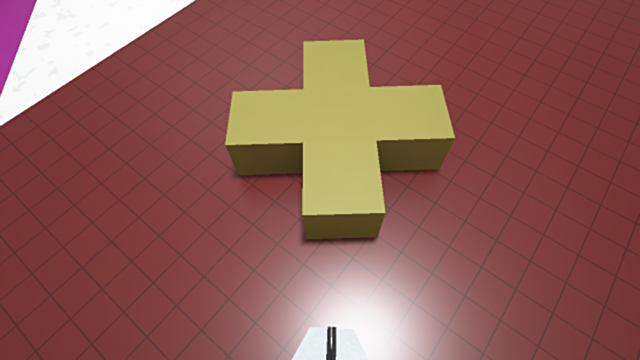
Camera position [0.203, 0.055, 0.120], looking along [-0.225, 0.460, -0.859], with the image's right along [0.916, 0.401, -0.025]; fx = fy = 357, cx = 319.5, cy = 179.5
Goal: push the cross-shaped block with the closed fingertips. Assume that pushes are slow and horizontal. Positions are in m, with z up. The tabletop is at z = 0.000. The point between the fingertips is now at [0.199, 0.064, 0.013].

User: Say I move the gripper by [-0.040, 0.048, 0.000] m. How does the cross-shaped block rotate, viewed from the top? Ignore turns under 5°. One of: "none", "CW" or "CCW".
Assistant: CW
